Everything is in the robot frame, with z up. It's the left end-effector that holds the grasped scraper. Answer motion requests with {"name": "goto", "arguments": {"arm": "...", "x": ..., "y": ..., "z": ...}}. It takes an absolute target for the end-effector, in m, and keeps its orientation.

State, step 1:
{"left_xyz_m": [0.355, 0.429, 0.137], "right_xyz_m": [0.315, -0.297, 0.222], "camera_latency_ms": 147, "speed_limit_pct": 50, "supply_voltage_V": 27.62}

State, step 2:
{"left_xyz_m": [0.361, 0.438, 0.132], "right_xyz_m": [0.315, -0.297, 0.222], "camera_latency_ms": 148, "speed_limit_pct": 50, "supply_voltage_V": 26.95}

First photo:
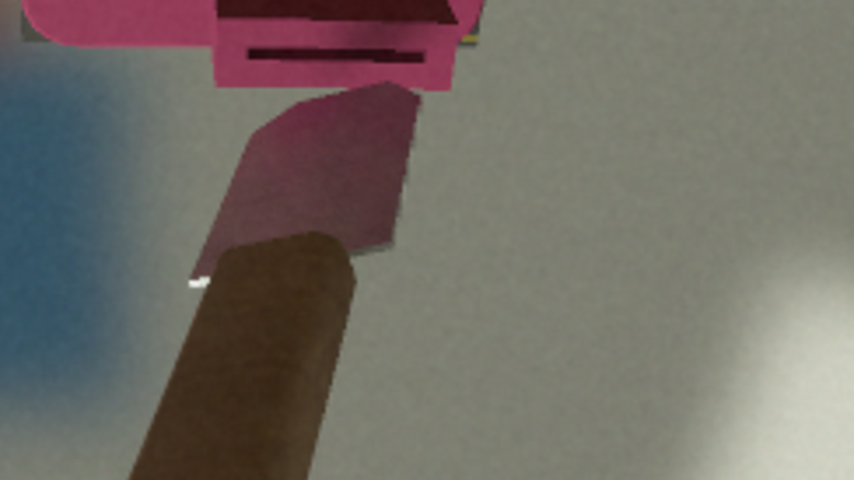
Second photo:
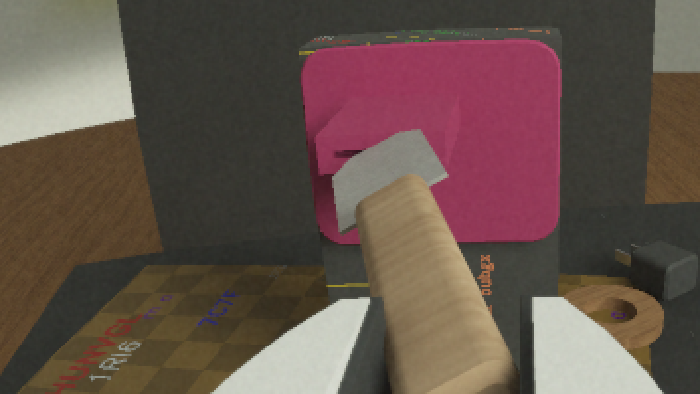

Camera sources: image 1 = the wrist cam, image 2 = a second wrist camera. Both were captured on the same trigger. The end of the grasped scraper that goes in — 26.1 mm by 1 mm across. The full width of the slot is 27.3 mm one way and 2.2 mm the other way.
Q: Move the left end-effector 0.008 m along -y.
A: {"name": "goto", "arguments": {"arm": "left", "x": 0.361, "y": 0.430, "z": 0.132}}
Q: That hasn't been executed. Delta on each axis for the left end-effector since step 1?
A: [0.006, 0.009, -0.005]
